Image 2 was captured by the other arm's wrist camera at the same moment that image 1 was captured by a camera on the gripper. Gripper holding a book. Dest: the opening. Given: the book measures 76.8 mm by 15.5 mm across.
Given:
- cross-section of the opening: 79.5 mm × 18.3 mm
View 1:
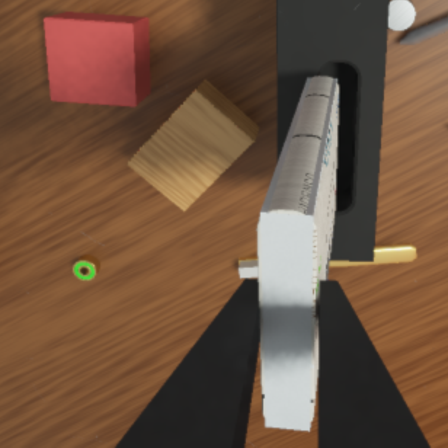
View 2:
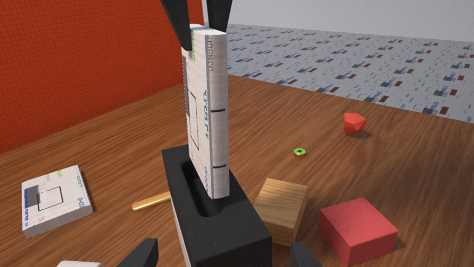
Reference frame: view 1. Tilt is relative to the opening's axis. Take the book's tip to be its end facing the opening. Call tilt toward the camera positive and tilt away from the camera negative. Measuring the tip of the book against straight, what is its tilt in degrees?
+3°
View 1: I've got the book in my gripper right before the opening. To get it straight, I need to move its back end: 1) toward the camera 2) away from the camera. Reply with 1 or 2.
1
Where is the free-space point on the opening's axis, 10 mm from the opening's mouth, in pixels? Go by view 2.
[198, 173]
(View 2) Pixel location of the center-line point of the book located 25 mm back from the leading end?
[205, 145]
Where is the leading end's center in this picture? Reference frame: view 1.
[320, 151]
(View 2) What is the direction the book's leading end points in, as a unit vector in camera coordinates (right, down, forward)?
[0.00, 0.91, 0.41]
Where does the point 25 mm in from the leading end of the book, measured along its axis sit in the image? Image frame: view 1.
[316, 176]
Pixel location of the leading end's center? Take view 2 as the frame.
[207, 172]
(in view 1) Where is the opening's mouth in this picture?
[336, 141]
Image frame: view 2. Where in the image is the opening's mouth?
[199, 183]
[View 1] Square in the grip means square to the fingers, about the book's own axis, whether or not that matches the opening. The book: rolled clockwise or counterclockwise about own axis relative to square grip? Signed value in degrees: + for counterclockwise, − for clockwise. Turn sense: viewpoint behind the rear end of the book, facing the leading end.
0
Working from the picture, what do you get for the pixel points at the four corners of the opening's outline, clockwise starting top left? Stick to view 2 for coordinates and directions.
[179, 161], [198, 157], [225, 210], [200, 218]
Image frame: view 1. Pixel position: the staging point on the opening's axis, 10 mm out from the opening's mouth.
[337, 149]
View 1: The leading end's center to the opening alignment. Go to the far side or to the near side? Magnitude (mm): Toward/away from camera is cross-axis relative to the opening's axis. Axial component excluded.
2 mm to the near side
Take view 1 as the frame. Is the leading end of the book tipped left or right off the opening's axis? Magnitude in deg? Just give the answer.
5° right
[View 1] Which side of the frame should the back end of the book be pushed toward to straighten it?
Right
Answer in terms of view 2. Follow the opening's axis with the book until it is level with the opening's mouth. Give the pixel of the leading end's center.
[207, 179]
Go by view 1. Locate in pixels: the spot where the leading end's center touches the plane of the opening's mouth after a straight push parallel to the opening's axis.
[320, 146]
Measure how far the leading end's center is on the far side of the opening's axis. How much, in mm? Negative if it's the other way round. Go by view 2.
+4
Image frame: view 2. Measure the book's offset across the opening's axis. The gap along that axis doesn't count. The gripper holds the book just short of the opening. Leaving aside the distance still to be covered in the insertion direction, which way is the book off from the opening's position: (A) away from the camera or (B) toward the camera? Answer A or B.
A
